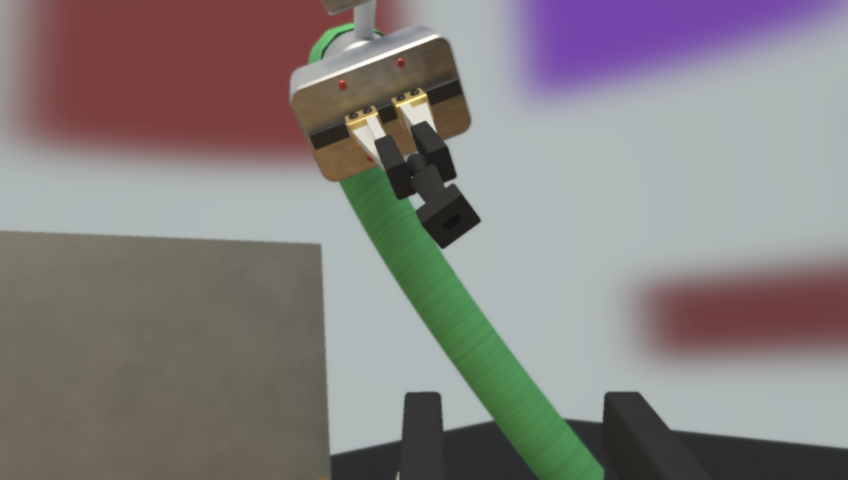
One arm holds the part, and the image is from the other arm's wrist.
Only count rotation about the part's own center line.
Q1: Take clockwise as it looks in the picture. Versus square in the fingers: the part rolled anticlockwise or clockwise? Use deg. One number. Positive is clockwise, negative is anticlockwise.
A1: -17

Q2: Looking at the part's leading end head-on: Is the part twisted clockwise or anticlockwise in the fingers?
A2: anticlockwise

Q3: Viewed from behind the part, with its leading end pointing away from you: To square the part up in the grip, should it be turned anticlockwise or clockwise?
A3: anticlockwise
